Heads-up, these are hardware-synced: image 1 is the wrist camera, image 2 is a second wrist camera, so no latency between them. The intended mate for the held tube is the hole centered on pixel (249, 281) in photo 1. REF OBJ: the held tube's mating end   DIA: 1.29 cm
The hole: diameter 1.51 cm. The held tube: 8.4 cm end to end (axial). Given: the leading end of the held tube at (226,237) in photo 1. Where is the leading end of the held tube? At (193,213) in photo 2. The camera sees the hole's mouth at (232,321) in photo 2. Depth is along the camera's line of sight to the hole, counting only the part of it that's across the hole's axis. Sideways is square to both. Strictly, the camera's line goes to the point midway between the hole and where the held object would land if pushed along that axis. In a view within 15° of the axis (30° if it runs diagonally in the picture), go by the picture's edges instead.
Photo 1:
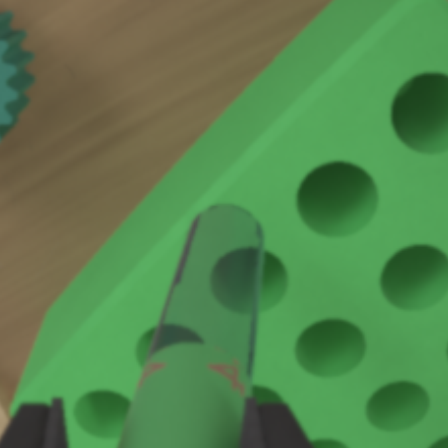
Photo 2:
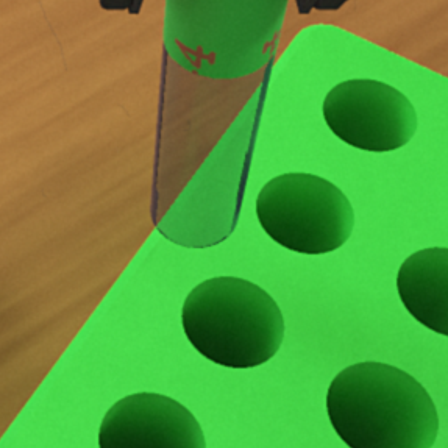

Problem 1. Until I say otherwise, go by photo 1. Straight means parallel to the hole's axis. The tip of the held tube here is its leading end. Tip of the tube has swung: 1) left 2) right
2
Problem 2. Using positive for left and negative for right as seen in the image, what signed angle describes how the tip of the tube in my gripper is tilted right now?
-5.3°
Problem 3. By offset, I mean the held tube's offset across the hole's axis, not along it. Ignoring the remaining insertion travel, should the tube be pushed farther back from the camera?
Yes.
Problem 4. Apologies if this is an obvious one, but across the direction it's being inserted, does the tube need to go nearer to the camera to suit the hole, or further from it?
further
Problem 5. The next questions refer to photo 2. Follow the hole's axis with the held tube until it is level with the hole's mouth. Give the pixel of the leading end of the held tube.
(183,242)
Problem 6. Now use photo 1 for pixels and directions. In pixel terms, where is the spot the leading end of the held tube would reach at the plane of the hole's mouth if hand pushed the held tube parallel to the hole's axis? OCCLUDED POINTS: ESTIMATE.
(226,214)
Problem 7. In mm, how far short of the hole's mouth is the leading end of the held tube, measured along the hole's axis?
9.3 mm
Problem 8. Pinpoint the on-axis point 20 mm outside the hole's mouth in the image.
(253,342)
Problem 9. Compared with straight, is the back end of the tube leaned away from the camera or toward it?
Toward the camera
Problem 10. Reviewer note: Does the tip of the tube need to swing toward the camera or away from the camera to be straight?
The tip needs to swing 1.9° toward the camera.
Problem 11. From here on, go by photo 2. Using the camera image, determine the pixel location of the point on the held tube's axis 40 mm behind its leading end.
(218,44)
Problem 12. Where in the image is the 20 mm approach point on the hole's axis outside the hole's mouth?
(263,261)
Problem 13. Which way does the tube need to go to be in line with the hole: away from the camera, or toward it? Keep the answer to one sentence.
It needs to go toward the camera.
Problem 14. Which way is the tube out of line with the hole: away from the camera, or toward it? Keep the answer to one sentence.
It is out of line away from the camera.
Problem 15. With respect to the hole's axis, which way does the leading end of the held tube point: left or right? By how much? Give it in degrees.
Right, 5.4°
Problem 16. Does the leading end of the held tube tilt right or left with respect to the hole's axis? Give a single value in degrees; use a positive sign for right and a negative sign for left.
5.4
